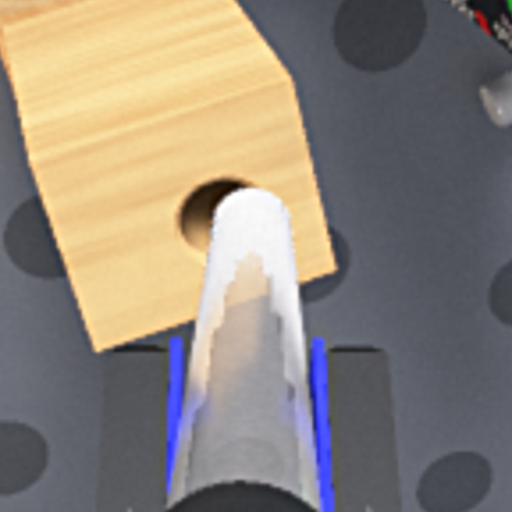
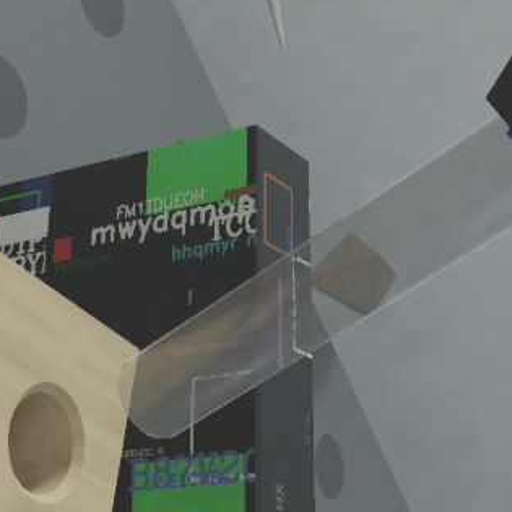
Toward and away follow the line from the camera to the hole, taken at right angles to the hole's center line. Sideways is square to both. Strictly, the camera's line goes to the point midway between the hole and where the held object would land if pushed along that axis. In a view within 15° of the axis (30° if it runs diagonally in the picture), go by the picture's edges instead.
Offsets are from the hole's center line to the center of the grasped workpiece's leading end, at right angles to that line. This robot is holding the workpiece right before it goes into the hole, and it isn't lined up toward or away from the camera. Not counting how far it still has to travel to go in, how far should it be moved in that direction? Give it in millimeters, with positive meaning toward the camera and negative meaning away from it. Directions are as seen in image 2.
+4 mm
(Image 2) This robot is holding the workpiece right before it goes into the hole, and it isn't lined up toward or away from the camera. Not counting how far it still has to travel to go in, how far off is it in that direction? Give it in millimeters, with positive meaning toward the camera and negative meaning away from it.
-4 mm
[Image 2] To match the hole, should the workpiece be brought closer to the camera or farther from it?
Closer
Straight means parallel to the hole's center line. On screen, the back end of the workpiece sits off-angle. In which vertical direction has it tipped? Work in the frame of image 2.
Up
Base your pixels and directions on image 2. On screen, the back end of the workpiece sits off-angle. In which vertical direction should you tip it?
Down
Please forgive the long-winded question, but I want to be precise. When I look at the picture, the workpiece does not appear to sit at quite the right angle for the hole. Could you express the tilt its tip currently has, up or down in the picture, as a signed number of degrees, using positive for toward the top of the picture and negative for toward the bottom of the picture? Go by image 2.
-21°
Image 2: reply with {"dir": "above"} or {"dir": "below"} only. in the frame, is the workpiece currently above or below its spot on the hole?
{"dir": "above"}
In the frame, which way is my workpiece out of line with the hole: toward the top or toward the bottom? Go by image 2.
top
